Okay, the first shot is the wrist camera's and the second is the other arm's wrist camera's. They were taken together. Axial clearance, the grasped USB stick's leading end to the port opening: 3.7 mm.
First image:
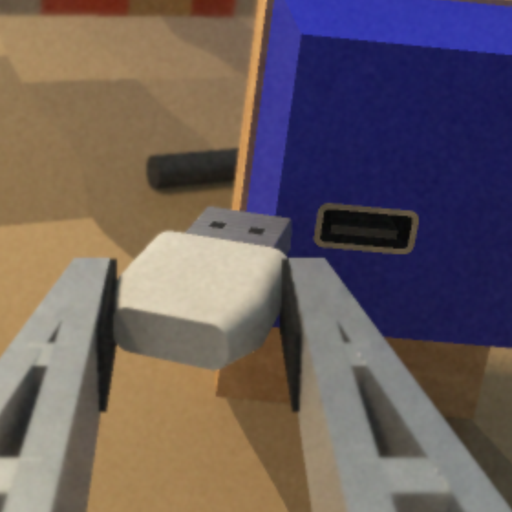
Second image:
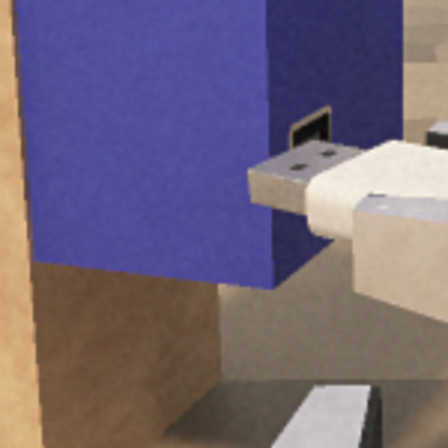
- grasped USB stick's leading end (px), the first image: (248, 226)
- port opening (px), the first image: (366, 228)
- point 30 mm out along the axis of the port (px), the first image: (420, 360)
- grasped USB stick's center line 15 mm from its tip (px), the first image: (213, 275)
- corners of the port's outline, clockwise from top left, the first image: (324, 208), (413, 216), (407, 249), (319, 241)
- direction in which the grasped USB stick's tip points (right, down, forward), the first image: [0.34, -0.22, 0.92]
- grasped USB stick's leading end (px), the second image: (282, 170)
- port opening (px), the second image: (311, 139)
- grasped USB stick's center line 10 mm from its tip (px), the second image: (342, 183)
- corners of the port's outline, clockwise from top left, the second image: (291, 131), (328, 110), (329, 145), (292, 169)
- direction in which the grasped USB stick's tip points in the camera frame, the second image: [-0.81, -0.12, 0.57]
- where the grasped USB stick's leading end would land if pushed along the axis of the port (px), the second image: (255, 167)
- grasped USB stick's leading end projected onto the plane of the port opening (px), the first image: (247, 214)
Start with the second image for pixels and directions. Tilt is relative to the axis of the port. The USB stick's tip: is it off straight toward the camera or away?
Away, by 19°.
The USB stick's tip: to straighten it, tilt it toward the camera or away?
Toward, by 19°.
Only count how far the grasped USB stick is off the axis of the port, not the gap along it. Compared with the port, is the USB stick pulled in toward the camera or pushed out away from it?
Pulled in
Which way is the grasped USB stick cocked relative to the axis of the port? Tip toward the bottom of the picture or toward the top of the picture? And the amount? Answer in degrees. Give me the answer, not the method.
up, 5°
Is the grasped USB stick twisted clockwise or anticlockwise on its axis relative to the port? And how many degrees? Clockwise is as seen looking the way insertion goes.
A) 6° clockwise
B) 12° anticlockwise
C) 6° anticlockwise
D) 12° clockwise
C
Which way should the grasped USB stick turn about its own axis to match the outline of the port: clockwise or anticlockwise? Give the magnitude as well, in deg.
clockwise, 6°
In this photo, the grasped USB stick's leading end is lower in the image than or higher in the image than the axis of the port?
lower
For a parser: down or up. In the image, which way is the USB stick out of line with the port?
down
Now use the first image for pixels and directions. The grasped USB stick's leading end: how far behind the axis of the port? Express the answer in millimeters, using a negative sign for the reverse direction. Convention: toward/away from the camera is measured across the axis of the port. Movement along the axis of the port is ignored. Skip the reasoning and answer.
-6.8
